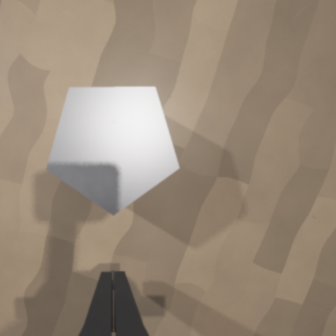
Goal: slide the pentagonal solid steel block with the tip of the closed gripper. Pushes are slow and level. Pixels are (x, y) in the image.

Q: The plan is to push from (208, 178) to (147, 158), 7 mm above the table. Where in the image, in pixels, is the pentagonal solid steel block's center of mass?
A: (112, 147)

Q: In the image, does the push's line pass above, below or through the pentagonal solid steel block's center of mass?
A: Through it

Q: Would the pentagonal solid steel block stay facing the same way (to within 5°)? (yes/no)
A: yes
